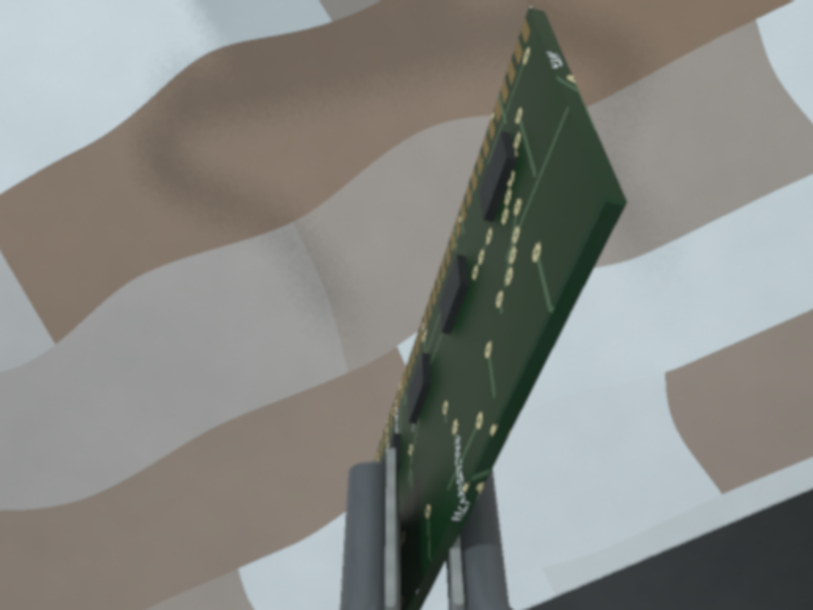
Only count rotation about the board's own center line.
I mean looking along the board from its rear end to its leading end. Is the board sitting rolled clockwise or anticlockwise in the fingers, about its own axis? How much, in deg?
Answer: 16° clockwise
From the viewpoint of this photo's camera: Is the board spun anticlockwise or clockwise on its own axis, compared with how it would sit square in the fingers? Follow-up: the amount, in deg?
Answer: 16° clockwise
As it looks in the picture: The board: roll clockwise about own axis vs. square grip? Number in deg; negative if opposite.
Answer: 16
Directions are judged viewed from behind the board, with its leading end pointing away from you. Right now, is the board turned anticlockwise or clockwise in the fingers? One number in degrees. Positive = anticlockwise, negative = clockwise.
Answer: -16
